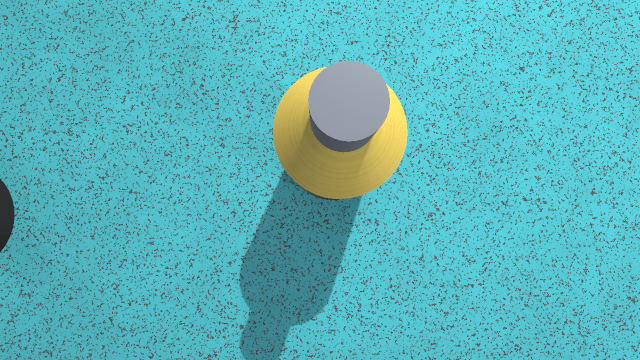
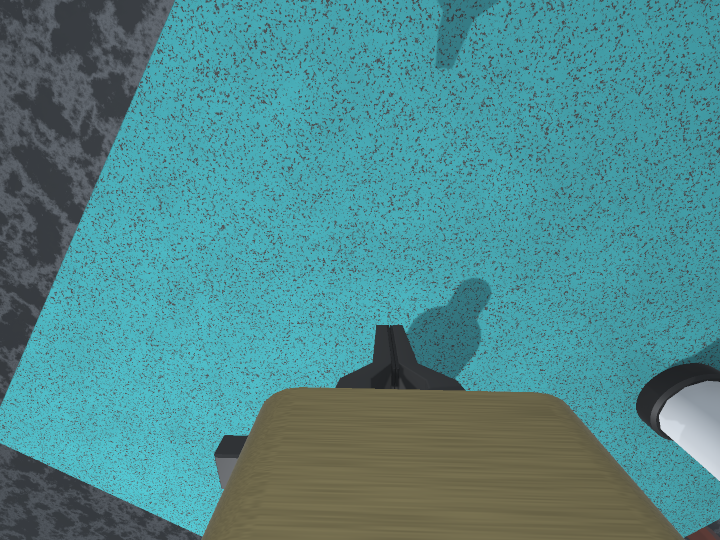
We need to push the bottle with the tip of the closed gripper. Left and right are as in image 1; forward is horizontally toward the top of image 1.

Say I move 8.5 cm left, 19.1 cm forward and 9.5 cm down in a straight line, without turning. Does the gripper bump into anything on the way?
Yes.
